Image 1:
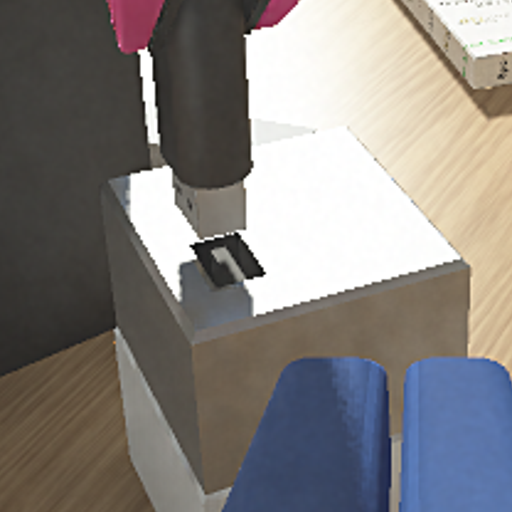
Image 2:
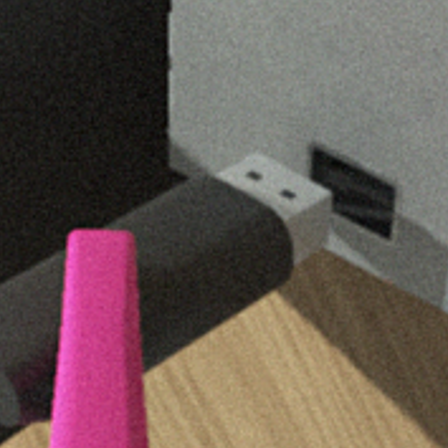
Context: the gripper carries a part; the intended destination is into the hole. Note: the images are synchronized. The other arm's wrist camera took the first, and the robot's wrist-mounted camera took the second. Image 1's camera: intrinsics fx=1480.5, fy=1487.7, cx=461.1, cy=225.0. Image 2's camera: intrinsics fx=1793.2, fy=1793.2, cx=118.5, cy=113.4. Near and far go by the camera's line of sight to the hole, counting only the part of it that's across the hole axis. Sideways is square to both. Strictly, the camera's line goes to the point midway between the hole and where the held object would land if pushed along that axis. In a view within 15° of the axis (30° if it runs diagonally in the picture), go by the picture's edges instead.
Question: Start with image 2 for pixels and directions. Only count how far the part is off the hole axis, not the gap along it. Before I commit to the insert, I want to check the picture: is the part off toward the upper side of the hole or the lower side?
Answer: It's off toward the upper side in the picture.
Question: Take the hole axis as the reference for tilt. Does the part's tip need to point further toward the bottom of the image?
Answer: No
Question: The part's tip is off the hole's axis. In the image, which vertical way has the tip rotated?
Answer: Down
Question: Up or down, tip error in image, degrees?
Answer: Down 3°
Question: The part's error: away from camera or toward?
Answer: Away from the camera.
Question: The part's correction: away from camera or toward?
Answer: Toward the camera.
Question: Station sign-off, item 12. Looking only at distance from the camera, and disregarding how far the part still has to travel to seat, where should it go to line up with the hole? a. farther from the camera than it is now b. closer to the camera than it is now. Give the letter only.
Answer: b
